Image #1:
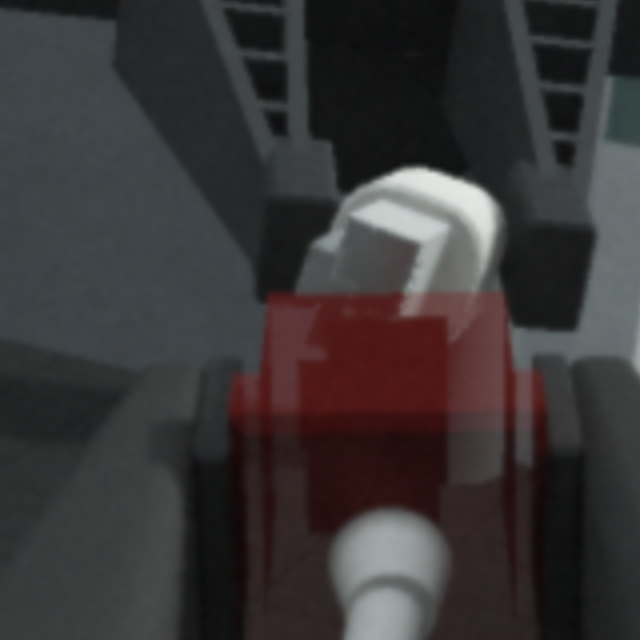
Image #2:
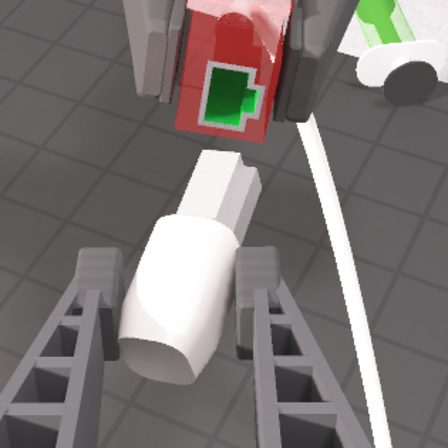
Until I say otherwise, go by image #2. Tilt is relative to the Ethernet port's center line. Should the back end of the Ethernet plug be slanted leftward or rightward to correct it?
It should be slanted rightward.
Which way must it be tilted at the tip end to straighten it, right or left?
left
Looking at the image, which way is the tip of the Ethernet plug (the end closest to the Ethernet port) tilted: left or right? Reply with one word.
right
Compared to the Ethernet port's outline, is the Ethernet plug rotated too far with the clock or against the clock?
against
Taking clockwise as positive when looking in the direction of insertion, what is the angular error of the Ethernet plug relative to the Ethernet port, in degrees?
-19°
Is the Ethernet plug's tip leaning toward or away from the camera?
It's leaning toward the camera.
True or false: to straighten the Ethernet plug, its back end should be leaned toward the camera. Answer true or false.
true
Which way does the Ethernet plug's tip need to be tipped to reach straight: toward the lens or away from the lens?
Away from the lens, by 15°.
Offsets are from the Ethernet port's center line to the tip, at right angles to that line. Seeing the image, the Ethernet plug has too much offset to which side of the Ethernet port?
The right
